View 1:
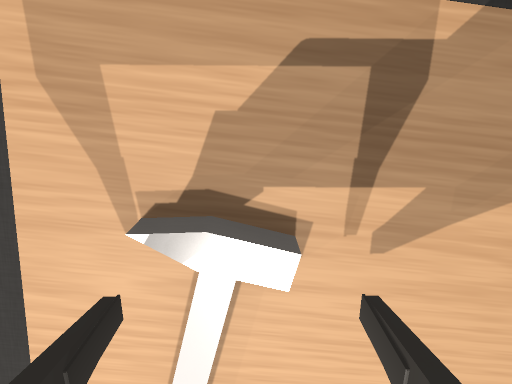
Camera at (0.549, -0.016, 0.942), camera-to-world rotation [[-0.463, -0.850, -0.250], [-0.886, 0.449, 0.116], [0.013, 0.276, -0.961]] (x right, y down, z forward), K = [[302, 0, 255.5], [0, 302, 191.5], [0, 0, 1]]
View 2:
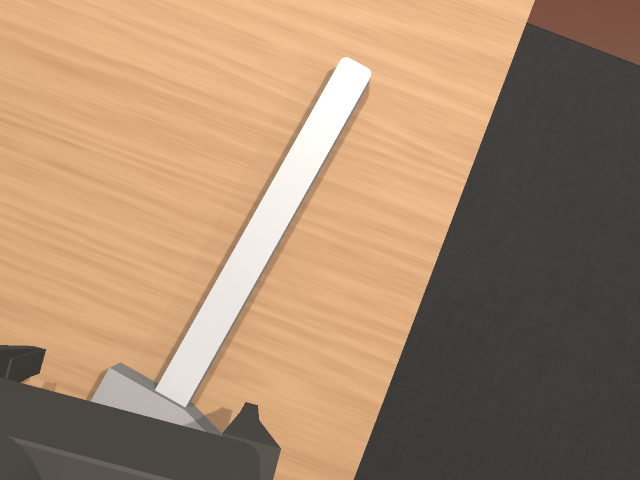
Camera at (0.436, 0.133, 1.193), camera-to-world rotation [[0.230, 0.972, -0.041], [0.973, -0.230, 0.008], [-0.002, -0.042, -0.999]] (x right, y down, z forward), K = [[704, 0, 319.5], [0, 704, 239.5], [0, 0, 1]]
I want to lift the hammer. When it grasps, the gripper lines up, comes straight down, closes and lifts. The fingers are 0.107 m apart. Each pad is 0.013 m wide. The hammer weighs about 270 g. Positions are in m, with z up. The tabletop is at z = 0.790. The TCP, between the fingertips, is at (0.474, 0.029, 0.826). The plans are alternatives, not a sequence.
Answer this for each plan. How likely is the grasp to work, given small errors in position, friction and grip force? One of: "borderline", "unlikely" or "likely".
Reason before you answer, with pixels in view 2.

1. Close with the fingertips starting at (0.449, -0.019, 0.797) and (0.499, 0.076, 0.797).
Open fingertips: (63, 354) and (248, 403)
Their height above the table: 0.007 m
Way in: clear.
The fingers overlap it by 0.014 m from their tips.
Width at the pads: 0.050 m
Once gripped, the pads press on it about 15° from head-on.
Weight: about 270 g
Center of mass: (173, 384), 0.013 m horizontally from the middle of where it's gripped
The pads can hold that.
Answer: likely

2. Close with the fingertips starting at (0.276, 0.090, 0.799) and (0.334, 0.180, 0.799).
Open fingertips: (183, 12) and (361, 74)
Their height above the table: 0.009 m
Way in: a finger hits the hammer at (365, 67).
Answer: unlikely

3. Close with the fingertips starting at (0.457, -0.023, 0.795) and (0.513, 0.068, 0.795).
Open fingertips: (60, 368) and (240, 430)
Their height above the table: 0.005 m
Way in: clear.
The fingers overlap it by 0.016 m from their tips.
Width at the pads: 0.057 m
Once gripped, the pads press on it about 20° from head-on.
Weight: about 270 g
Center of mass: (173, 384), 0.012 m horizontally from the middle of where it's gripped
The pads can hold that.
Answer: likely

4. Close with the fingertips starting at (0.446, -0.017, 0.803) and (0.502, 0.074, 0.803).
Open fingertips: (62, 348) and (245, 411)
Their height above the table: 0.013 m
Way in: clear.
The fingers overlap it by 0.008 m from their tips.
Width at the pads: 0.048 m
Once gripped, the pads press on it about 10° from head-on.
Weight: about 270 g
Center of mass: (173, 384), 0.012 m horizontally from the middle of where it's gripped
The pads can hold that.
Answer: likely

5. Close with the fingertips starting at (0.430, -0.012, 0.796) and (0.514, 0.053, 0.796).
Open fingertips: (67, 317) and (214, 439)
Their height above the table: 0.006 m
Way in: a finger hits the hammer at (214, 441).
Answer: unlikely

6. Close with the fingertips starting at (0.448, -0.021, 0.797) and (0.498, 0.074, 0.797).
Open fingertips: (59, 354) and (244, 402)
Their height above the table: 0.007 m
Way in: clear.
The fingers overlap it by 0.014 m from their tips.
Width at the pads: 0.049 m
Once gripped, the pads press on it about 15° from head-on.
Weight: about 270 g
Center of mass: (173, 384), 0.013 m horizontally from the middle of where it's gripped
The pads can hold that.
Answer: likely
